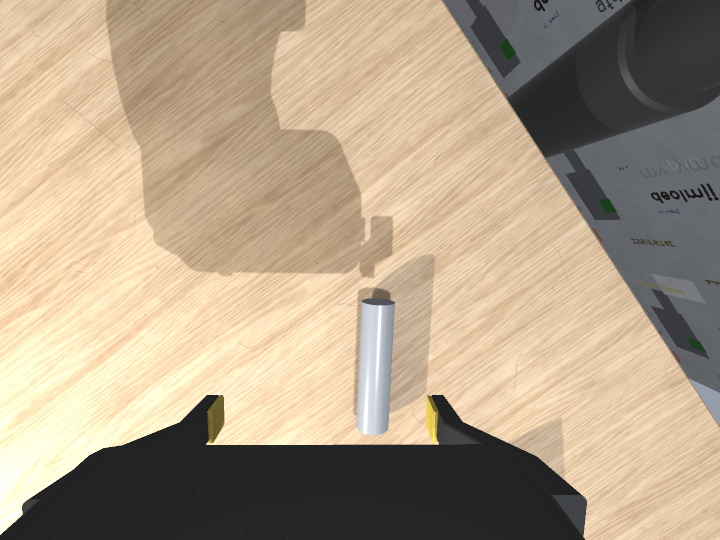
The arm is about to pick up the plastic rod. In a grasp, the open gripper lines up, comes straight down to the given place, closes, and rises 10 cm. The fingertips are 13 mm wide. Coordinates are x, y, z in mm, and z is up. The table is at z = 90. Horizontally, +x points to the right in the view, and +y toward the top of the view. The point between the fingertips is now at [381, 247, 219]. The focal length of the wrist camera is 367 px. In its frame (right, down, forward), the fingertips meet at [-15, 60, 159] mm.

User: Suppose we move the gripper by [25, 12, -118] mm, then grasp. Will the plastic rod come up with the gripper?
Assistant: Yes.
